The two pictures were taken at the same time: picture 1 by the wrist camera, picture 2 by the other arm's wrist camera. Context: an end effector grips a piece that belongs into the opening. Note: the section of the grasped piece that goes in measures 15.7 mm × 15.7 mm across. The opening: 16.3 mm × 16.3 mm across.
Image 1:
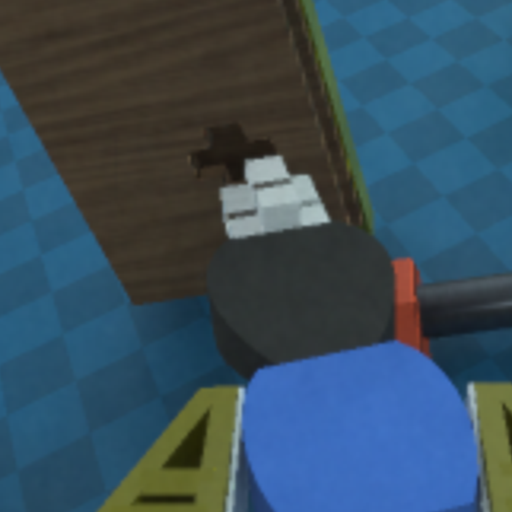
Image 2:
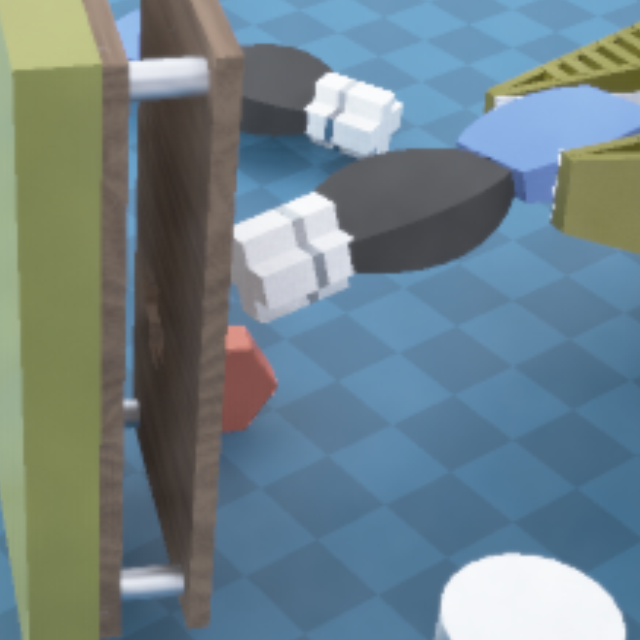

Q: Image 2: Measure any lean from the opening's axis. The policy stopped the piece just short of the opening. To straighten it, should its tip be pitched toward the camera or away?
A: Its tip should be pitched away from the camera.
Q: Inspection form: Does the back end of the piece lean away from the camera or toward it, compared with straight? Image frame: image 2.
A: The back end leans 9° away from the camera.
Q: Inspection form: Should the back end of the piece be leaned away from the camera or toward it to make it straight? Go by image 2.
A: The back end should be leaned 9° toward the camera.
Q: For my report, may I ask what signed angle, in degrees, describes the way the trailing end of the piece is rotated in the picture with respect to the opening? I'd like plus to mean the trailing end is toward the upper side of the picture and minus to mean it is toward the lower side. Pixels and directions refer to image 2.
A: +17°
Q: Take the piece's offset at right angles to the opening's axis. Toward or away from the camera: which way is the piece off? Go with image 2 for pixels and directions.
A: Away from the camera
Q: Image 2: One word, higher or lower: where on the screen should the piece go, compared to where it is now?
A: lower
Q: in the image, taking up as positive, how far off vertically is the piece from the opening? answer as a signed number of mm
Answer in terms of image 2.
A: +5.1 mm
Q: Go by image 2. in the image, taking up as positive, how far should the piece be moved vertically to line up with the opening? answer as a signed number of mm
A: -5.1 mm
